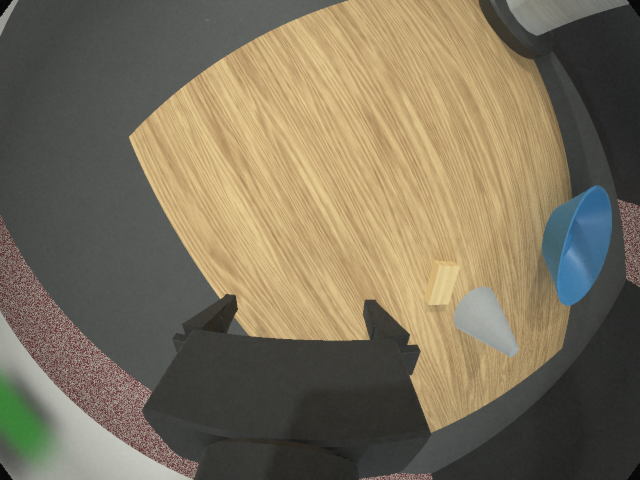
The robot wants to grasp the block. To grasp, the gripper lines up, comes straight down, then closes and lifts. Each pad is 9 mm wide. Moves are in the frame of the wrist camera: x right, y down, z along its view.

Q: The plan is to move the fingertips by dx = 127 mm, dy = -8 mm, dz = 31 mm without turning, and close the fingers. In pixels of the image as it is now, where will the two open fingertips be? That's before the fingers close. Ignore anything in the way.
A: [412, 282] and [490, 279]

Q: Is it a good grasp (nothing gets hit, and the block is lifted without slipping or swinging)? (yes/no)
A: yes

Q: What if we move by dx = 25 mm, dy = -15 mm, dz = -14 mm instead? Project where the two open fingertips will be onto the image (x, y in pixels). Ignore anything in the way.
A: [268, 284] and [408, 286]

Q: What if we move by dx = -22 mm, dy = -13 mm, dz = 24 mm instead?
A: [220, 276] and [328, 281]

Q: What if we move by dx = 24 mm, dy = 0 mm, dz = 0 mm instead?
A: [272, 304] and [399, 305]

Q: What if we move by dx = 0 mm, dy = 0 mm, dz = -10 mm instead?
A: [231, 306] and [366, 311]

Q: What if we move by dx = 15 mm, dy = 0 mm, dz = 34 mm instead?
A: [270, 292] and [375, 294]
